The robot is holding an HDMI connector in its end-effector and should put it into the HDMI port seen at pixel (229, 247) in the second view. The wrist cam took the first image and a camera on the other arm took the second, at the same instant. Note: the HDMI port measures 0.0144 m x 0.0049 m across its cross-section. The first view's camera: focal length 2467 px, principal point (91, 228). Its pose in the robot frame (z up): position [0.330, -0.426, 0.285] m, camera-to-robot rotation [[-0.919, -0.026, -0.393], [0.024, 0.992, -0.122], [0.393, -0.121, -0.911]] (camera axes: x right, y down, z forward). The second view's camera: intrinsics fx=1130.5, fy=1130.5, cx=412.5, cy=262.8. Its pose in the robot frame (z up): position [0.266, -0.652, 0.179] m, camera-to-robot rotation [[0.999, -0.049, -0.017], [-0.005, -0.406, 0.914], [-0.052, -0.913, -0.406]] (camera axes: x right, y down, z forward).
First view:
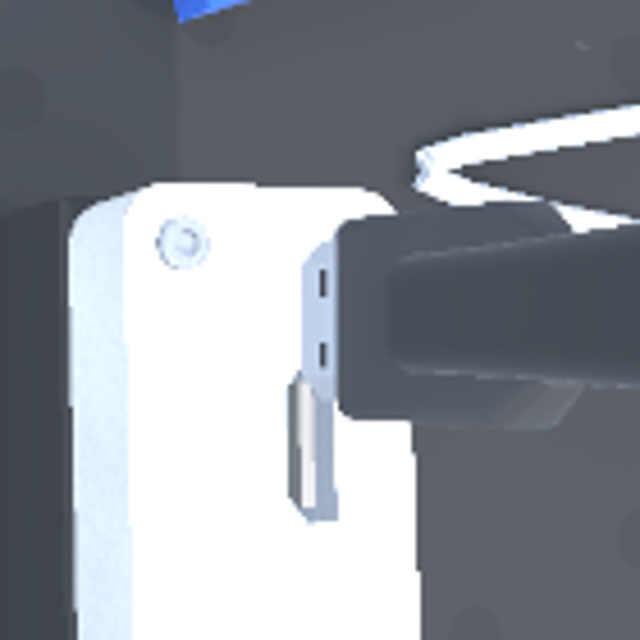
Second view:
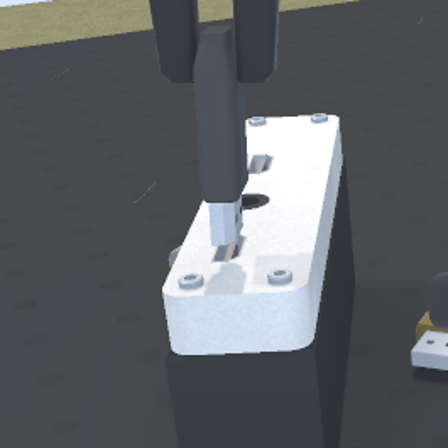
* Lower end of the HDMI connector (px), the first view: (324, 320)
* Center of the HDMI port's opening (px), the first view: (311, 444)
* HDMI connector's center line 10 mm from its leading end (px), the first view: (376, 318)
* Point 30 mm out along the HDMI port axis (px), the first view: (491, 428)
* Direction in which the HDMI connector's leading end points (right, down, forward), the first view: [-0.35, 0.05, 0.94]
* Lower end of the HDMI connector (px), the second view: (228, 234)
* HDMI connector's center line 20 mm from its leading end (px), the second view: (222, 136)
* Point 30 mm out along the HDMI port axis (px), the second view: (212, 108)
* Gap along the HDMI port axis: 7.1 mm
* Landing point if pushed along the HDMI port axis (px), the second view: (232, 267)
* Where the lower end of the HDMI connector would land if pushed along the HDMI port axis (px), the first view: (287, 327)
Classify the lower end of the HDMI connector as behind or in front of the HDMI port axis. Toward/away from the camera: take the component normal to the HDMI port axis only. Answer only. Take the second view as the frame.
In front
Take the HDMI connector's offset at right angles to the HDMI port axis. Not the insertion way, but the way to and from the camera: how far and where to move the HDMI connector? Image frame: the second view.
10.8 mm farther from the camera
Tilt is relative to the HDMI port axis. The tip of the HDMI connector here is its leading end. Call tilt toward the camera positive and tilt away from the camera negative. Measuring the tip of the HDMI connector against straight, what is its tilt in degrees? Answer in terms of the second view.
+4°
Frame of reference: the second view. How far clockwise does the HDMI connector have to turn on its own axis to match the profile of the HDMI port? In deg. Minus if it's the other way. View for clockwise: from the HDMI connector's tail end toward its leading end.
0
